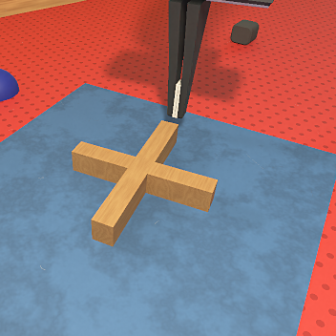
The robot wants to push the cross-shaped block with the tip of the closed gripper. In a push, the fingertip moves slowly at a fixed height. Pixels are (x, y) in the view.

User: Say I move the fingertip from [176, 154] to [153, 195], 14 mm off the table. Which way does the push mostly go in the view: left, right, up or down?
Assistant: down

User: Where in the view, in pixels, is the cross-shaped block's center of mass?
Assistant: [140, 174]

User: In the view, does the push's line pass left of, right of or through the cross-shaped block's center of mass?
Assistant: Right of it

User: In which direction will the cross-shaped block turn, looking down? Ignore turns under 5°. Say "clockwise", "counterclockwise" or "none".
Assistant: clockwise
